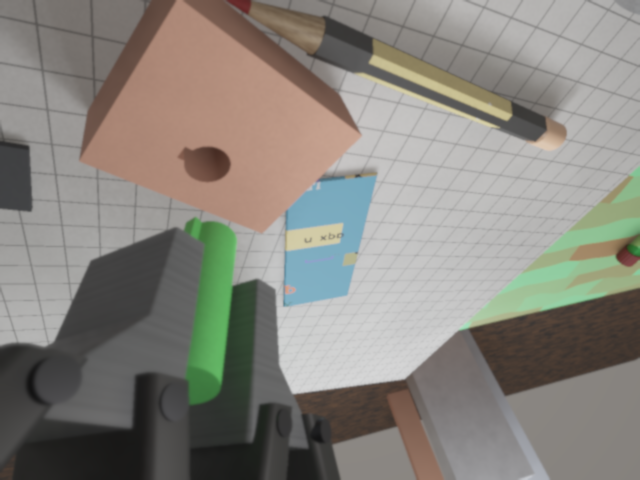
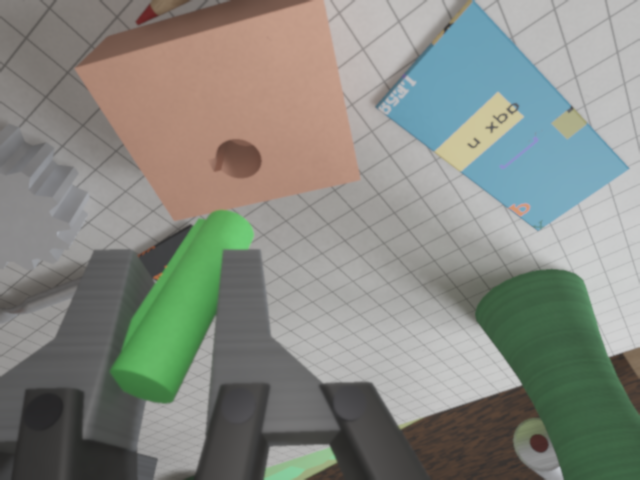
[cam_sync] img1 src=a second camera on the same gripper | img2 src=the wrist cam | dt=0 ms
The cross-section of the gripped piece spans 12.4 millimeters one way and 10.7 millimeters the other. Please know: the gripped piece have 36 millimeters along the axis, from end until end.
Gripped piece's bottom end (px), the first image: [212, 240]
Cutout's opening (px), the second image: [238, 159]
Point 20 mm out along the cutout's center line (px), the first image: [215, 220]
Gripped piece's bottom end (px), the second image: [230, 228]
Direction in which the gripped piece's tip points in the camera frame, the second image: [0.22, -0.69, 0.69]
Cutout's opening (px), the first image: [207, 165]
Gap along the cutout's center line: 24.6 mm
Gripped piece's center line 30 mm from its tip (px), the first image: [191, 351]
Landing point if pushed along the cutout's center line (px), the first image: [204, 169]
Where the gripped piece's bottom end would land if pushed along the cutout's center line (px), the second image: [241, 165]
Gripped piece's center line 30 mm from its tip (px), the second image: [161, 351]
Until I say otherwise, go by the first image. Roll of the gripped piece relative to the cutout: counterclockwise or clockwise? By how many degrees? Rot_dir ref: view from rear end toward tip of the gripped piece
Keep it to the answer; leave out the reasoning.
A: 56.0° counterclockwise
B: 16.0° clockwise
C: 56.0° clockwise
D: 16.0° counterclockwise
B
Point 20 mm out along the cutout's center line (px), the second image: [229, 208]
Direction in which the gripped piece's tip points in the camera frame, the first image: [-0.09, -0.62, 0.78]
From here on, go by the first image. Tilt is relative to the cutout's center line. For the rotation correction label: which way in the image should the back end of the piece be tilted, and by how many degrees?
Right, 10.8°
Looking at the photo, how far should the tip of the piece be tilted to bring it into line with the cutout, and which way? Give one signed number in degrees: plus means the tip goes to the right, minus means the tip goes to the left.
-10.8°
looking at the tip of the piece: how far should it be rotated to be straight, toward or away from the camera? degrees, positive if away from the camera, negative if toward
-11.2°
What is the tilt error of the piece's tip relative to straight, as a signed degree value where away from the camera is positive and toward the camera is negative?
+11.2°
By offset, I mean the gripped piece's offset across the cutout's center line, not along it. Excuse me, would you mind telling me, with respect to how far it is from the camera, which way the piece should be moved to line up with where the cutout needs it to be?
Nearer the camera
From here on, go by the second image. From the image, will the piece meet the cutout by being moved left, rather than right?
Yes
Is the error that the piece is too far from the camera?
Yes
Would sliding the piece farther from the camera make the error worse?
Yes
